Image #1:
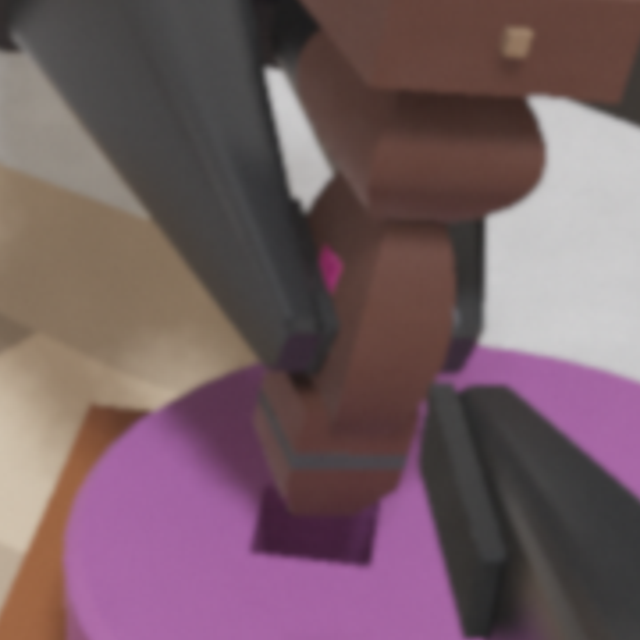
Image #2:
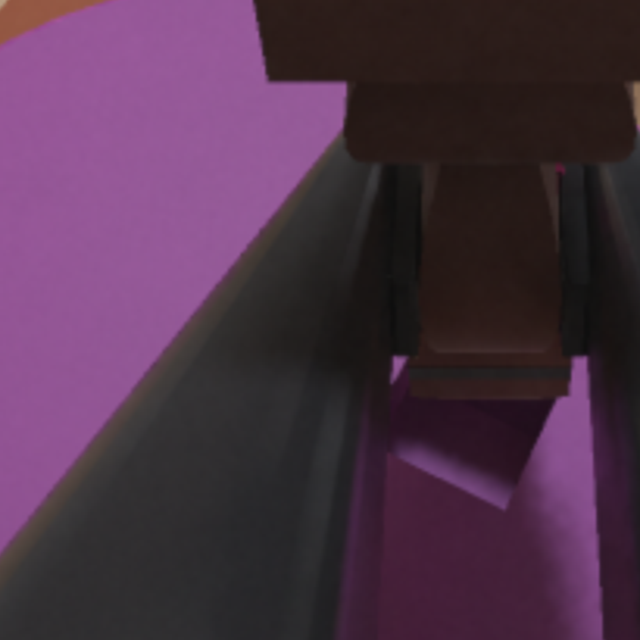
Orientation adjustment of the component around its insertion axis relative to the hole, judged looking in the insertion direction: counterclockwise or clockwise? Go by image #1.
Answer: clockwise

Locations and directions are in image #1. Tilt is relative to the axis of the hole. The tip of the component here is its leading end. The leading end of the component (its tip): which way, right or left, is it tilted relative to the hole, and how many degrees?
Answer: Left, 10°

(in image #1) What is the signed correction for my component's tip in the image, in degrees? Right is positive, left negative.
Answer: 10°

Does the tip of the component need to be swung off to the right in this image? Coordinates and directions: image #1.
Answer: Yes.

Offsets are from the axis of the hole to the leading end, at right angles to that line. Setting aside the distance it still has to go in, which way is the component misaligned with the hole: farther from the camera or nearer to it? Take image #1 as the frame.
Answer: Nearer

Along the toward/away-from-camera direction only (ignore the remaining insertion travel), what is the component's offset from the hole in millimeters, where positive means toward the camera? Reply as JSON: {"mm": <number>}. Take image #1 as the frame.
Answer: {"mm": 2}
